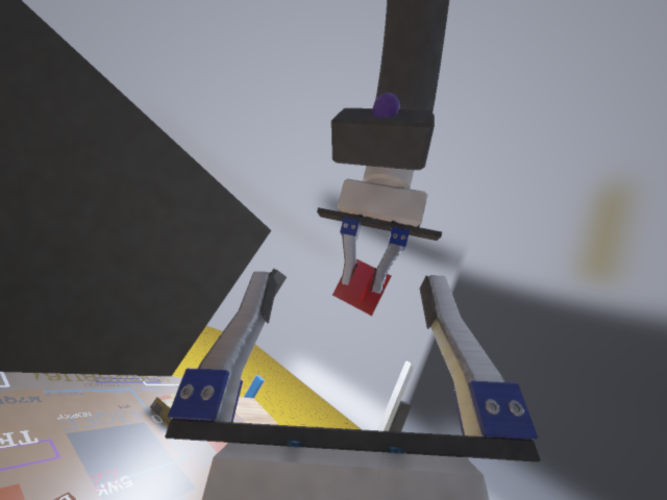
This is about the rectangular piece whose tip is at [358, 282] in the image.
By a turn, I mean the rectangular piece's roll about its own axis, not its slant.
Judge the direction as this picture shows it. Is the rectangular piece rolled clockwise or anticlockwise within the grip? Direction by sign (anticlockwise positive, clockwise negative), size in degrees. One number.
-13

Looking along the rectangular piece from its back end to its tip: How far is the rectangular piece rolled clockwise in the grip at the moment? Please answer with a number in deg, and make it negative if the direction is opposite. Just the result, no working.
-13

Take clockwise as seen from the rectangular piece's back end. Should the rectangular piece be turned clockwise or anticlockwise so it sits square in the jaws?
Clockwise
